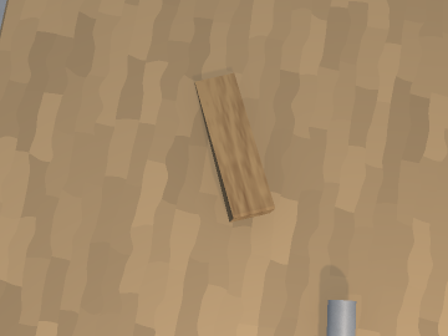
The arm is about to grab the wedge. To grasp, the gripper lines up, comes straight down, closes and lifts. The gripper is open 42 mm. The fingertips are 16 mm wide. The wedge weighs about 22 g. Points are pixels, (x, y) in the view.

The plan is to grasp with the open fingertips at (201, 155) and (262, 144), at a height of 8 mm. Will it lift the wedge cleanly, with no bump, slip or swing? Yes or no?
Yes
